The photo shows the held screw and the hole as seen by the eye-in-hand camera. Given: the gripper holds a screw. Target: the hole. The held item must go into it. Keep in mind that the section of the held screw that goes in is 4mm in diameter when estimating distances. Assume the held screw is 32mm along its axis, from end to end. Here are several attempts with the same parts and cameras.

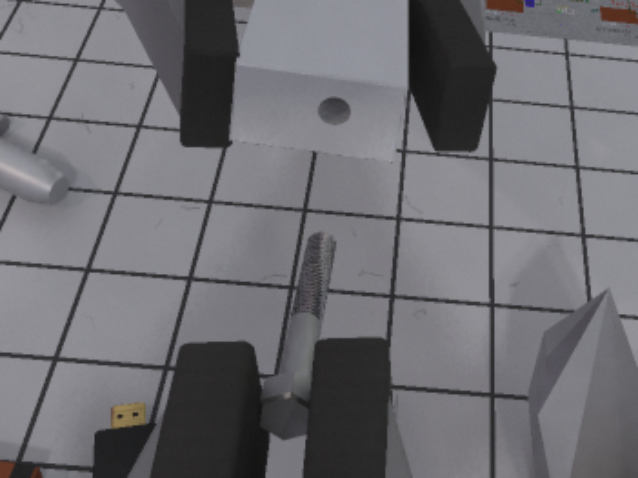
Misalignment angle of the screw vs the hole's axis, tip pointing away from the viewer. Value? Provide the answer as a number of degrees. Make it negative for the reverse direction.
2.8
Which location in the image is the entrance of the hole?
x=334, y=111
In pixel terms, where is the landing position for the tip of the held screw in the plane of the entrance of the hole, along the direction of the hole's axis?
x=332, y=146

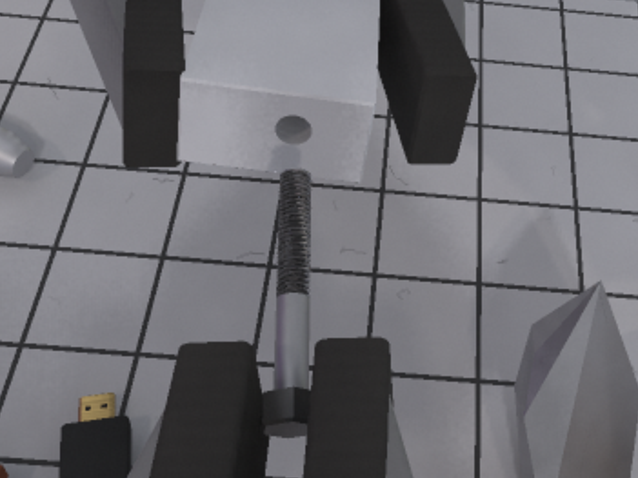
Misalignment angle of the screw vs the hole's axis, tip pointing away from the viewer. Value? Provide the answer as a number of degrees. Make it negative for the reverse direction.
-19.9
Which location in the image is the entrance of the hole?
x=293, y=130
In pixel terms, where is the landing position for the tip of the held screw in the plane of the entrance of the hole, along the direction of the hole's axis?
x=302, y=122

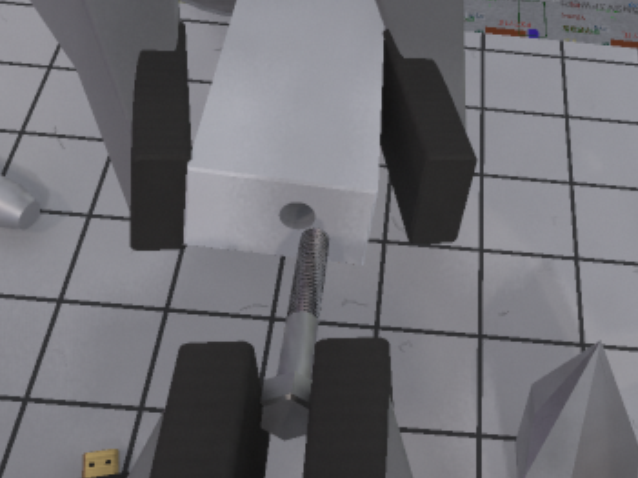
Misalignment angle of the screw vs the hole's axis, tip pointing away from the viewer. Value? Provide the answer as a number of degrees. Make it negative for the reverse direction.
4.8
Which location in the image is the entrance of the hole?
x=297, y=216
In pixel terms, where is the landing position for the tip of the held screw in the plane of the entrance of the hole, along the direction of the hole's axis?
x=317, y=214

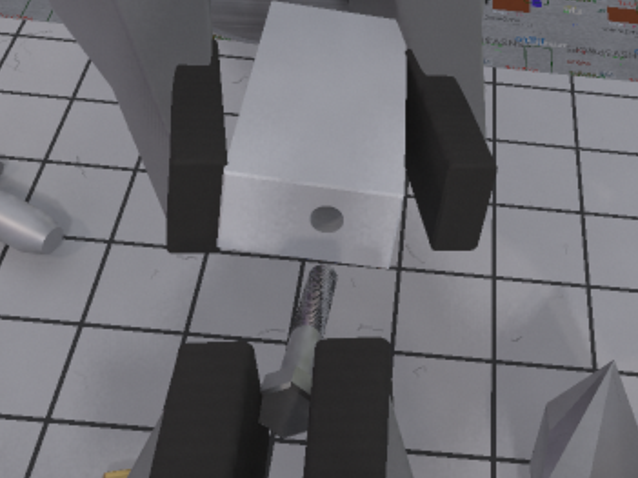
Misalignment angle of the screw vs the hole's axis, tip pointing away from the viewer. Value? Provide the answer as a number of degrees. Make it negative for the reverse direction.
14.4
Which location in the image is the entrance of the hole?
x=326, y=219
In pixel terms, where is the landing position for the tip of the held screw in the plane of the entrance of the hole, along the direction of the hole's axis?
x=328, y=227

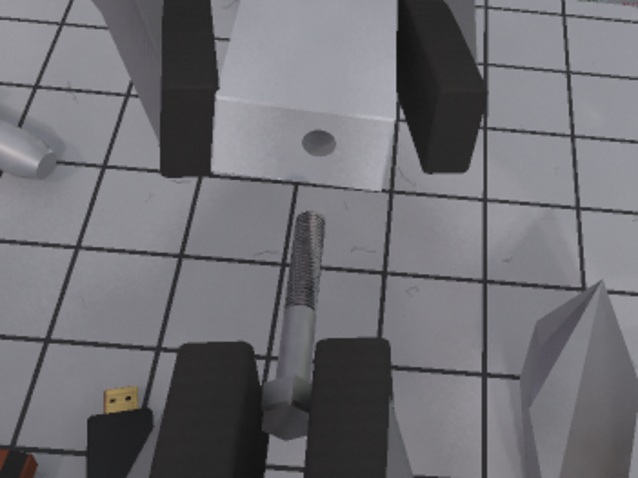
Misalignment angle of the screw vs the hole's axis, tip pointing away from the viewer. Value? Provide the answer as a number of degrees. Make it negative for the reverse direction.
0.0
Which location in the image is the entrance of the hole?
x=319, y=143
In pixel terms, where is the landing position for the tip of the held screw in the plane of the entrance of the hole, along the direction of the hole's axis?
x=319, y=143

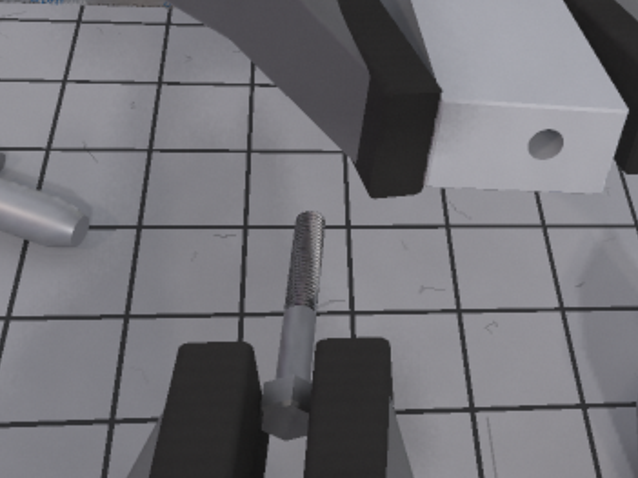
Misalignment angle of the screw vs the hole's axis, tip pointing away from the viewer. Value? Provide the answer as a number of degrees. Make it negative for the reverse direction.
-1.7
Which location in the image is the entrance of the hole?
x=545, y=144
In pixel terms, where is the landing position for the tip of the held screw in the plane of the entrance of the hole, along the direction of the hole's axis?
x=310, y=215

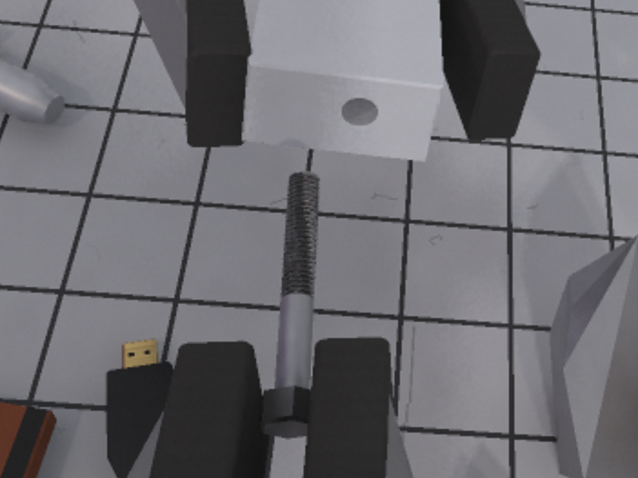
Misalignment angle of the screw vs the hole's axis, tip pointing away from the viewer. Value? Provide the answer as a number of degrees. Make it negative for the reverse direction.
-13.6
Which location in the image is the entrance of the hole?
x=359, y=112
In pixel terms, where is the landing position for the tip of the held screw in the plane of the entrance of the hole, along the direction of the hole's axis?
x=310, y=118
